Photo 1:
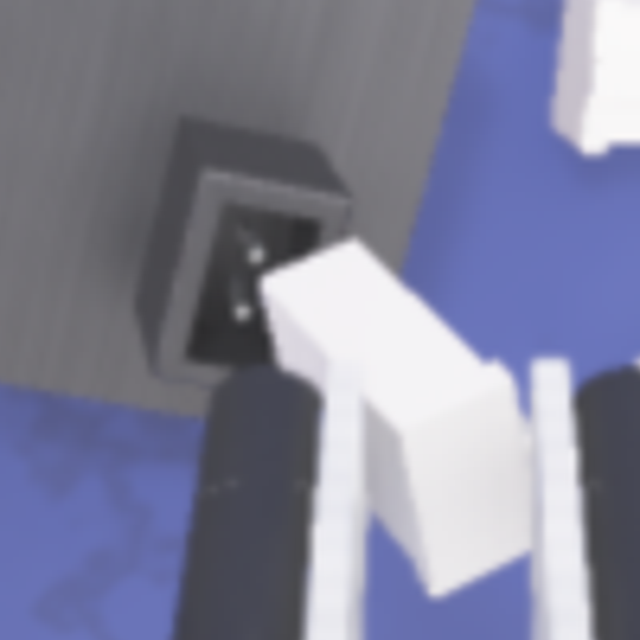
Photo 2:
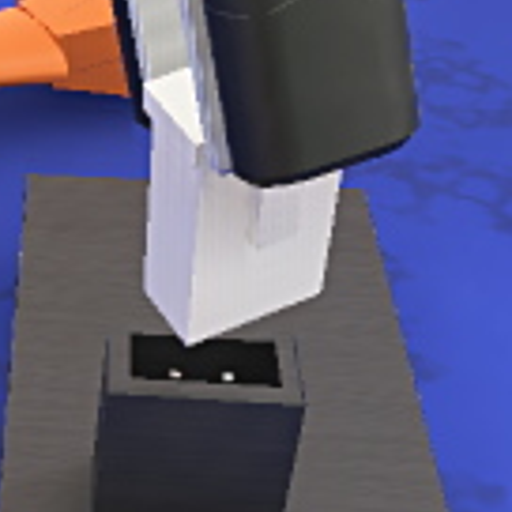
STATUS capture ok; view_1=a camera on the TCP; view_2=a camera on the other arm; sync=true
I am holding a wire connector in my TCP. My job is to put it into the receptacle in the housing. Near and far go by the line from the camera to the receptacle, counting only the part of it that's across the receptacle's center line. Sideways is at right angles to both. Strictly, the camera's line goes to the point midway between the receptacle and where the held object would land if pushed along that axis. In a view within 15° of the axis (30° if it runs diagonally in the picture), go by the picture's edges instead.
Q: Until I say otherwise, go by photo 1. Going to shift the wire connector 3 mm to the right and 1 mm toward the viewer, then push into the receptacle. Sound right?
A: No. That move goes the wrong way. Tilt the wire connector's rear end 11° to the left and 14° toward the viewer, pivoting on its tip. Turn it 29° clockwise, as seen from its rear end. Shift the wire connector 3 mm to the left and 1 mm toward the viewer. Then push it straight in.
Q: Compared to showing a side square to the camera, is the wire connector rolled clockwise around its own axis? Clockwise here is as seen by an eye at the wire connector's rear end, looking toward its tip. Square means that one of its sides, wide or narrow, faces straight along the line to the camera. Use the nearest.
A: yes
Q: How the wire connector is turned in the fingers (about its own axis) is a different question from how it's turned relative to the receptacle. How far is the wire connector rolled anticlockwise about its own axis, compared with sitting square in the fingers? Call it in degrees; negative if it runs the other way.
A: +10
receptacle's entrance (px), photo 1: (252, 291)
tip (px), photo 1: (321, 329)
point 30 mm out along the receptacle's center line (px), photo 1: (334, 481)
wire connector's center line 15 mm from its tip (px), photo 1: (430, 446)
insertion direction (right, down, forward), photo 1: [-0.24, -0.21, 0.95]
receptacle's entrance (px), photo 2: (204, 359)
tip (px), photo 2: (231, 294)
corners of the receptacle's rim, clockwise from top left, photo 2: (130, 333), (275, 341), (282, 387), (130, 378)
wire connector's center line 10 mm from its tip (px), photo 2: (242, 195)
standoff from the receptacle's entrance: 8 mm
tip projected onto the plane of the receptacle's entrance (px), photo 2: (216, 381)
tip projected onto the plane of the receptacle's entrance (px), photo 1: (301, 288)
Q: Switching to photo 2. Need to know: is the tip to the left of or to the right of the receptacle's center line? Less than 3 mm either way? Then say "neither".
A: neither
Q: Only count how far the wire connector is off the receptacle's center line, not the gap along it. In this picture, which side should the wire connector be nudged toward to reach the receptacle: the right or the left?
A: It should be nudged toward the left.
